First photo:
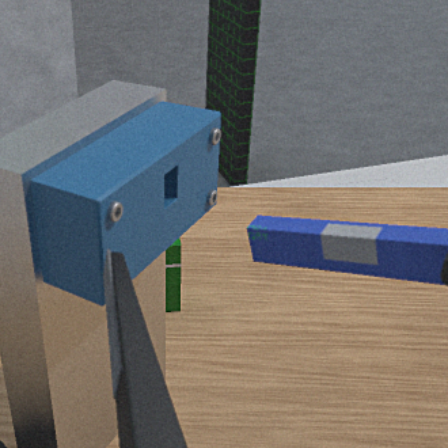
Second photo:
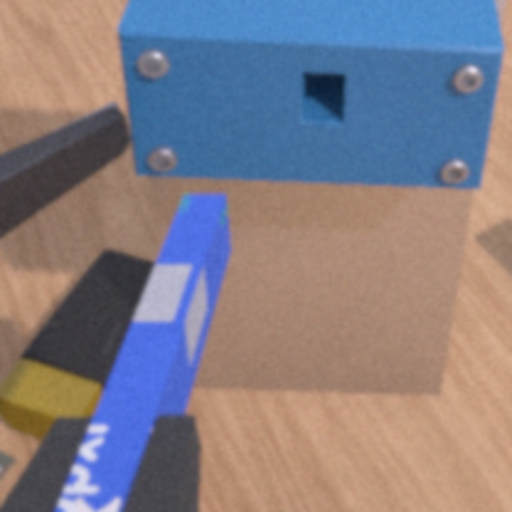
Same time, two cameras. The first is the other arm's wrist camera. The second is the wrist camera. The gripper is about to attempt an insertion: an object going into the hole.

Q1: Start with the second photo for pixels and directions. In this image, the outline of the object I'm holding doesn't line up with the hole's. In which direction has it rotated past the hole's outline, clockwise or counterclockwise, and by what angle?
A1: Counterclockwise, 4.2°.
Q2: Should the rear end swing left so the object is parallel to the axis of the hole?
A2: no
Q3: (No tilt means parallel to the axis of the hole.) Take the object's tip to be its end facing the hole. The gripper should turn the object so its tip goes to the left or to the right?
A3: So the tip goes to the left.
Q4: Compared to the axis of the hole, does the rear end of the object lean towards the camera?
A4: yes
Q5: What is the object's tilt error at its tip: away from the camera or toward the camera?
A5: The tip is off by 13.0° away from the camera.
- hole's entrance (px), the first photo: (171,187)
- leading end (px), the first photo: (255,238)
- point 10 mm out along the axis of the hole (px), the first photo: (203,196)
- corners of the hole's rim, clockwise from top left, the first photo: (164,175), (177,165), (177,198), (164,209)
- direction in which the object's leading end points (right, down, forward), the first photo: [-0.74, -0.09, 0.67]
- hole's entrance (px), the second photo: (323,99)
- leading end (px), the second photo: (207,222)
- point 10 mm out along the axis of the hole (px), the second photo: (320,137)
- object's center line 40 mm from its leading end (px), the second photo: (135,436)
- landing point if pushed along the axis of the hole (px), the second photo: (234,87)
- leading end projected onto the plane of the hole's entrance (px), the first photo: (141,205)
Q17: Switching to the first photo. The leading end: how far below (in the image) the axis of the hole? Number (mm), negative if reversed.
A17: 6.6
